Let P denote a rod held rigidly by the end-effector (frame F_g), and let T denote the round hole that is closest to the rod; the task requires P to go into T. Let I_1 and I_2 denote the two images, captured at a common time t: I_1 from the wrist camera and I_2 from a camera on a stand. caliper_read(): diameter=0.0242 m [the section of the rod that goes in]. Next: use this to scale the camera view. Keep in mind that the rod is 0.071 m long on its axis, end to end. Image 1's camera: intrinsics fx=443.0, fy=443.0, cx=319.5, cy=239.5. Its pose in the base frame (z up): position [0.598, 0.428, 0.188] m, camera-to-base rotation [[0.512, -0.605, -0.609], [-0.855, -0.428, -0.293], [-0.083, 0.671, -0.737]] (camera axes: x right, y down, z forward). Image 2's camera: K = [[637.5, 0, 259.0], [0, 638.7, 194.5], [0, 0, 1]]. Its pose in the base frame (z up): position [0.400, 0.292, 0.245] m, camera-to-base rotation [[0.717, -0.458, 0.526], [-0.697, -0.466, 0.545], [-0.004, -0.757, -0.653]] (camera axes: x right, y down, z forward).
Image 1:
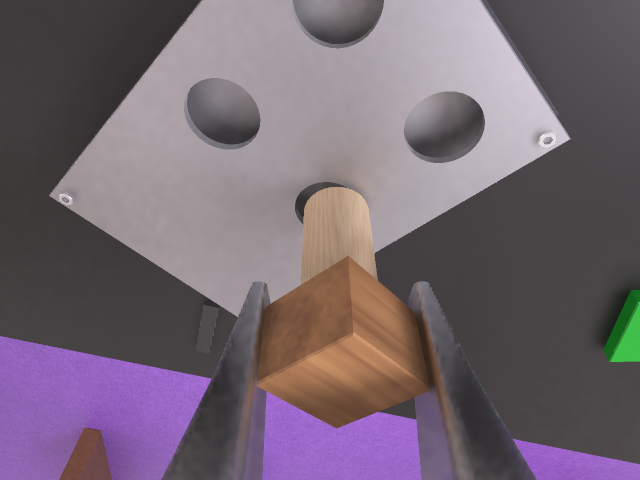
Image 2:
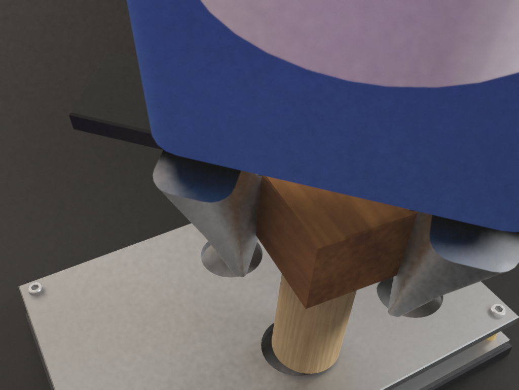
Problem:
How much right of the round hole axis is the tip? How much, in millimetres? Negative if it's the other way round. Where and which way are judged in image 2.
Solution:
3
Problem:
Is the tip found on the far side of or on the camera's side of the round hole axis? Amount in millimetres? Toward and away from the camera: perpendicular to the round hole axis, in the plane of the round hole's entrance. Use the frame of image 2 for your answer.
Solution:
1 mm to the camera's side
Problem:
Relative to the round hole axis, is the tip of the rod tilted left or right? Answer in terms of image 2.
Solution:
Left
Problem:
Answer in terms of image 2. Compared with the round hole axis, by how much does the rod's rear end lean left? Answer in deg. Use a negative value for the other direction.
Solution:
-5
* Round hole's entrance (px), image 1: x=327, y=209
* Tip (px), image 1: x=336, y=213
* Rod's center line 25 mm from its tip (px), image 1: x=338, y=260
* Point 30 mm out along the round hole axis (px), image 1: x=321, y=266
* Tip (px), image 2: x=305, y=343
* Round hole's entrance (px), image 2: x=296, y=345
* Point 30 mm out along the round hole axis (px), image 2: x=299, y=289
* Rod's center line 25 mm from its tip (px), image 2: x=315, y=298
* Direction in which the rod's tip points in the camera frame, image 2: [-0.08, 0.75, 0.66]
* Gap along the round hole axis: 2 mm
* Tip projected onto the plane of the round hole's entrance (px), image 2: x=305, y=347
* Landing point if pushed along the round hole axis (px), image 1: x=336, y=210
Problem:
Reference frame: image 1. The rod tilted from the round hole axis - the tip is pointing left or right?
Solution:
Left
